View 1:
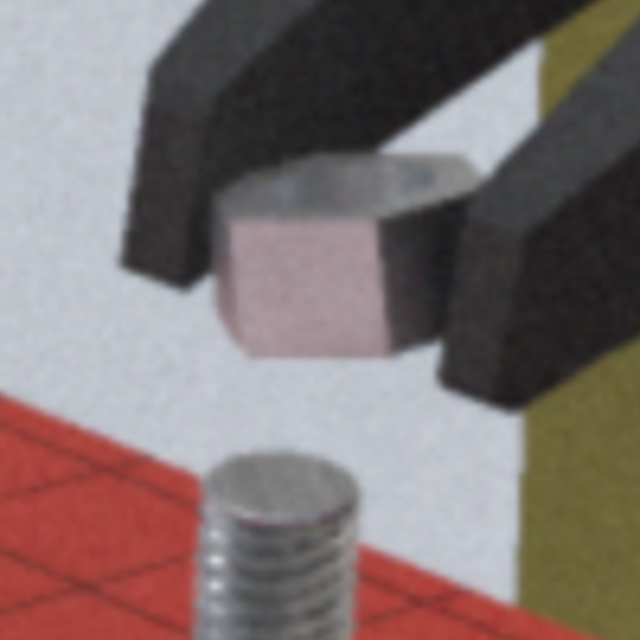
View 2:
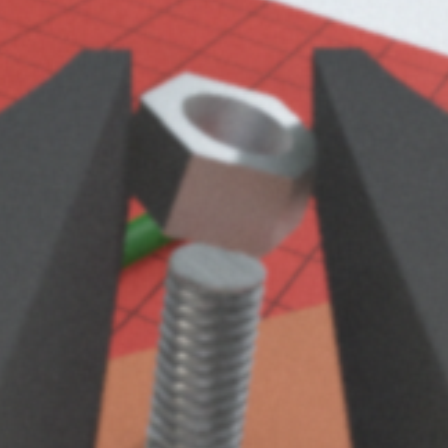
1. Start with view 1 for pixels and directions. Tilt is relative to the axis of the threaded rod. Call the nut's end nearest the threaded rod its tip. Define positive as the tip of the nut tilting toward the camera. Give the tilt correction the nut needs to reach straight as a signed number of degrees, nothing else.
-9

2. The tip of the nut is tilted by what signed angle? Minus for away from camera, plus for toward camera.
+9°

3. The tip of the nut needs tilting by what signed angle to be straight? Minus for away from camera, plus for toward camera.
-9°

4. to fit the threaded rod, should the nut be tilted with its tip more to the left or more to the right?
left

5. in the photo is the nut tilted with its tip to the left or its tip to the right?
right

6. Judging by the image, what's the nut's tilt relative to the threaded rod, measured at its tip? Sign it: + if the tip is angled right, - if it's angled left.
9°

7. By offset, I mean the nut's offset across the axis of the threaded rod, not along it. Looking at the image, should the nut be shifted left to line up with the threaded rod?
Yes

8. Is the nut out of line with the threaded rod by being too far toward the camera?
No

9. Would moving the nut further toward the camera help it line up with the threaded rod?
Yes

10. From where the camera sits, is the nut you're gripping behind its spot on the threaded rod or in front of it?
Behind
